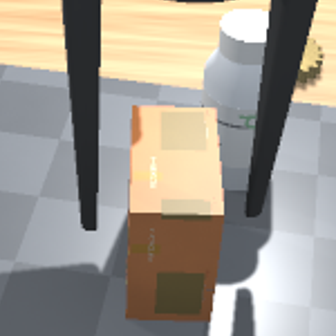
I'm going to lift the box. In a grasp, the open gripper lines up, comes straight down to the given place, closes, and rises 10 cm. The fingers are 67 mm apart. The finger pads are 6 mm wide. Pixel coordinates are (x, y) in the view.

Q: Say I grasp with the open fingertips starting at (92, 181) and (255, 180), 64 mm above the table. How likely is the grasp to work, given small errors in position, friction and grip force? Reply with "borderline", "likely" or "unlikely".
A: borderline
